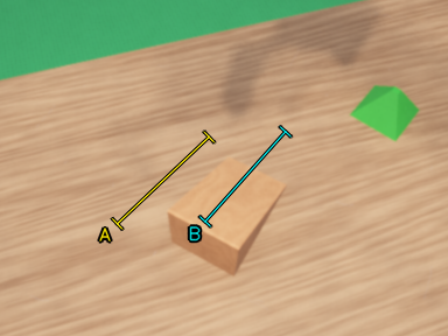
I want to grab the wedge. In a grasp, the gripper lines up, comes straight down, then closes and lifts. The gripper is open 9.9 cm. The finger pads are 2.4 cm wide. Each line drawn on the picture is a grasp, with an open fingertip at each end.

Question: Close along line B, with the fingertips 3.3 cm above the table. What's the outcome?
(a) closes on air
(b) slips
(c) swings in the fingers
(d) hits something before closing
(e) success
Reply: d
